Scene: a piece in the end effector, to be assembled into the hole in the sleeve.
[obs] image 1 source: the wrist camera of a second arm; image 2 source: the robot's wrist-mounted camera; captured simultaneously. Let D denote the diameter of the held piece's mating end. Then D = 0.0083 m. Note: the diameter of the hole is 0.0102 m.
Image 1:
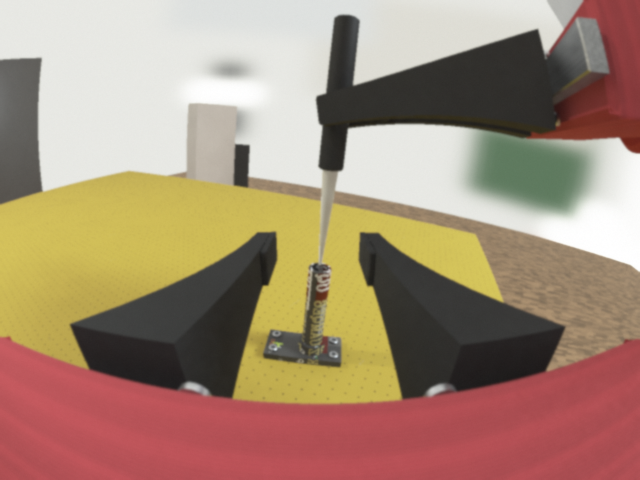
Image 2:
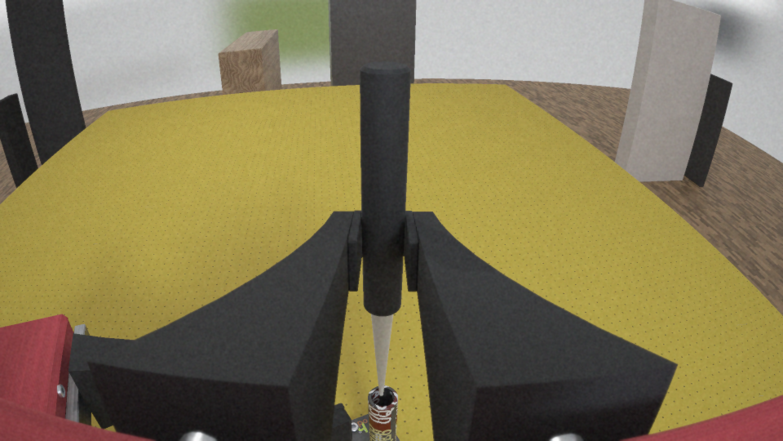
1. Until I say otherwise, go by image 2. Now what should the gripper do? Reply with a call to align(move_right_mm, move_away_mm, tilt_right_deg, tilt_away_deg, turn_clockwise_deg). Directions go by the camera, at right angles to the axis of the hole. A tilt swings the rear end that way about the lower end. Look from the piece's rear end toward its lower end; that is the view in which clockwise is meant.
align(0.7, 0.0, 0, 0, 0)
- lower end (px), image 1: [319, 264]
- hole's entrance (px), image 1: [320, 267]
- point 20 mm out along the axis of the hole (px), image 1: [323, 234]
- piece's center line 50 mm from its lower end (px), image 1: [330, 175]
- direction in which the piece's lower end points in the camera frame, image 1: [-0.10, 0.93, 0.36]
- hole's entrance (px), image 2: [382, 396]
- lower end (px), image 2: [381, 394]
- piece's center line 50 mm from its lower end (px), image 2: [382, 311]
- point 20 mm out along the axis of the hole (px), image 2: [383, 368]
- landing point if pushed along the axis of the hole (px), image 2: [381, 396]
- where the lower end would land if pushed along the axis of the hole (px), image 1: [319, 267]
